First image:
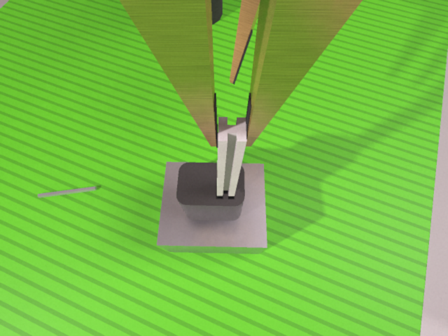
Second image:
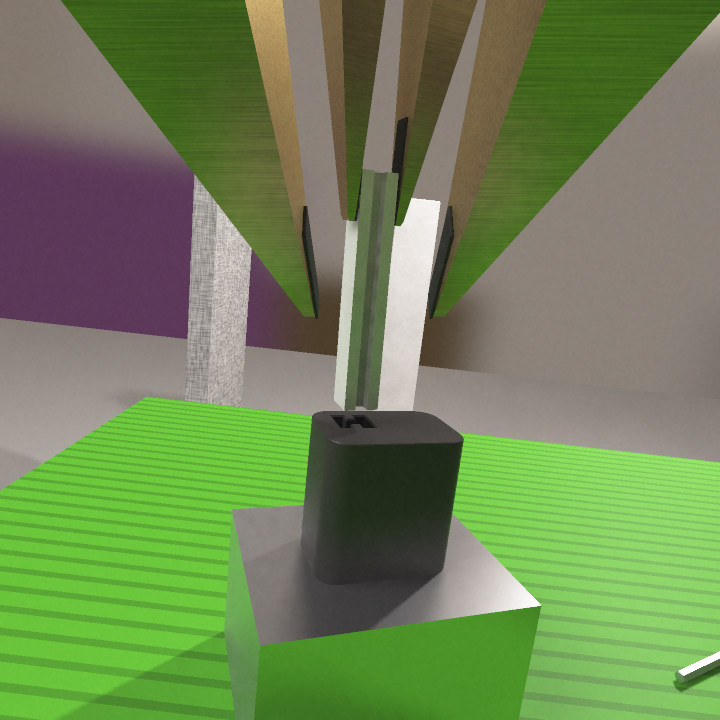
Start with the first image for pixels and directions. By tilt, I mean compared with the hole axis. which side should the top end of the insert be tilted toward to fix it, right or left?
left
